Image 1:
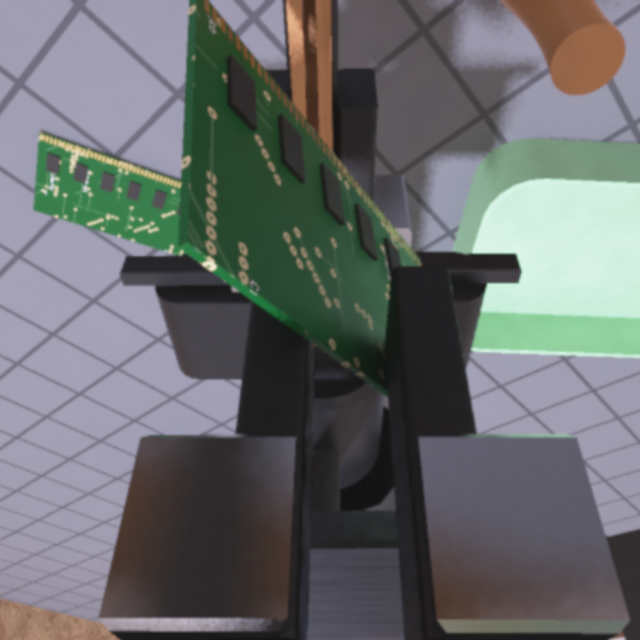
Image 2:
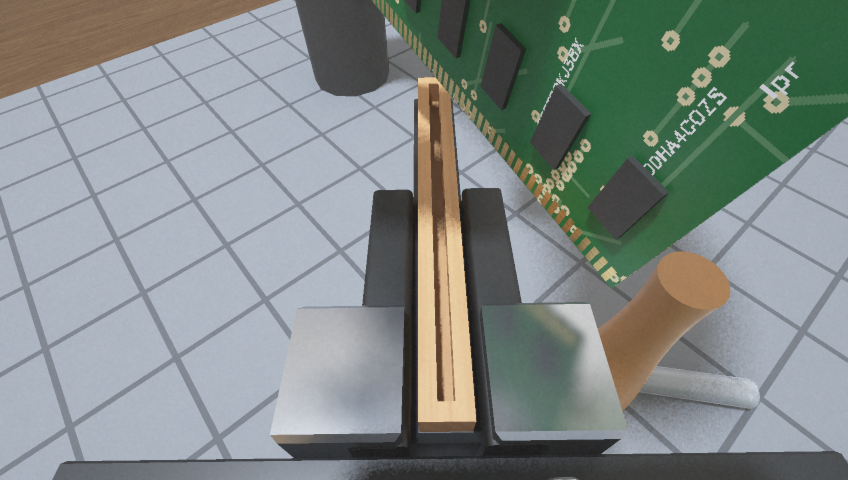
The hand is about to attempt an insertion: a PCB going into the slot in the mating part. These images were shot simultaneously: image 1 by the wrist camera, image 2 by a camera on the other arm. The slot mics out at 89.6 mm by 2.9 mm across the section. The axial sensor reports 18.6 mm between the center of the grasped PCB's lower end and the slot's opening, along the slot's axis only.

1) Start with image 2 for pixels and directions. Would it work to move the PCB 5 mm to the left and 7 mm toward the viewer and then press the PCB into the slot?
Not yet. Tilt the PCB's tail end 6° to the left and 9° away from the viewer, pivoting on its leading end. Roll it 31° clockwise, as seen from its tail end. Then make that move, and guide it straight in.

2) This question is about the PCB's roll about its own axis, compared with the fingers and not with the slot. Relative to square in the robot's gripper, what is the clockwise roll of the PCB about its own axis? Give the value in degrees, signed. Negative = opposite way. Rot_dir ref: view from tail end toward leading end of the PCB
-31
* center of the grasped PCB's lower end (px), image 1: (334, 158)
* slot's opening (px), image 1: (313, 141)
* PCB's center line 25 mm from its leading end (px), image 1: (346, 248)
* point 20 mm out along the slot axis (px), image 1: (311, 190)
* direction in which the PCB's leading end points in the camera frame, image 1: [-0.09, -0.86, 0.49]
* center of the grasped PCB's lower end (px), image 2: (463, 106)
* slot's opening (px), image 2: (438, 196)
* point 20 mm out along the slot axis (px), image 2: (439, 123)
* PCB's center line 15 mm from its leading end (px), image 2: (477, 40)
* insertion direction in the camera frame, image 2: [0.02, 0.60, 0.80]
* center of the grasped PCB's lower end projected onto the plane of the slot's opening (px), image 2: (458, 174)
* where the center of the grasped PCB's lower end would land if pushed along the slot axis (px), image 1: (334, 114)

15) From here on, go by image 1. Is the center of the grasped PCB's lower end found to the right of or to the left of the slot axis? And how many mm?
5 mm right

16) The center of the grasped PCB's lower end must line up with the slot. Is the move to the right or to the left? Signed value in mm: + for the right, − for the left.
-5
